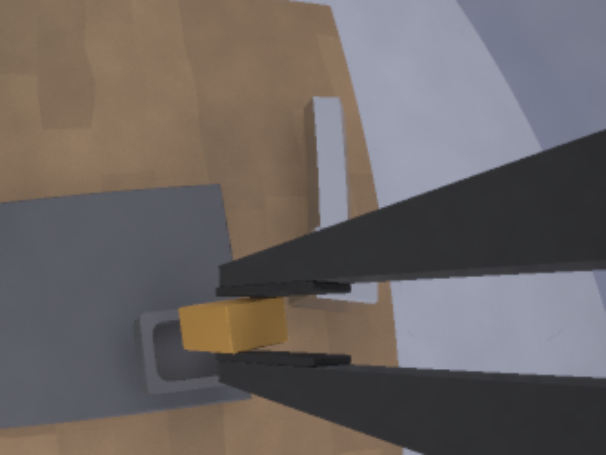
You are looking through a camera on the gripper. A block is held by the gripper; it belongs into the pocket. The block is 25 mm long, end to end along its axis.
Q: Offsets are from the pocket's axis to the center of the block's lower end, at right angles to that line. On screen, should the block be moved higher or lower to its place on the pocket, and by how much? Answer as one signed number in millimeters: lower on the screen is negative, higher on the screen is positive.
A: -6 mm

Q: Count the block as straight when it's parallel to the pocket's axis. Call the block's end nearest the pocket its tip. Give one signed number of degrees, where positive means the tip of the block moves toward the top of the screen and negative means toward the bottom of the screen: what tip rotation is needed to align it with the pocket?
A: -6

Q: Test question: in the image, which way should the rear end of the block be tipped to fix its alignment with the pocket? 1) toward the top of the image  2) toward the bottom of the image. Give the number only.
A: 1

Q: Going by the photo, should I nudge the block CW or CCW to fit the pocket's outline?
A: Nudge it 4° CW.

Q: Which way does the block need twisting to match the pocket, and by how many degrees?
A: Clockwise, 4°

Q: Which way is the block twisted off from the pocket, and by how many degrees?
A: Counterclockwise, 4°

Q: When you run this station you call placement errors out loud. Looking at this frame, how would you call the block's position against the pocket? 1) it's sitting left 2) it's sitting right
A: 2

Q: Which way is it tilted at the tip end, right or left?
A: left

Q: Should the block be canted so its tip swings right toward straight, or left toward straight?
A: Right

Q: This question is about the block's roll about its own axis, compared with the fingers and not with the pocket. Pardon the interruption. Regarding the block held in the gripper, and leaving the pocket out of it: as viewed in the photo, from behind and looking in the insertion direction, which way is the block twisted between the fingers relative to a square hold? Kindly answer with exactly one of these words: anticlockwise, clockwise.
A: anticlockwise

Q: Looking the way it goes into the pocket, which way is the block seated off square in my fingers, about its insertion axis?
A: Counterclockwise

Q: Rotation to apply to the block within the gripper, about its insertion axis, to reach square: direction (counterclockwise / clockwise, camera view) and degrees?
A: clockwise, 9°
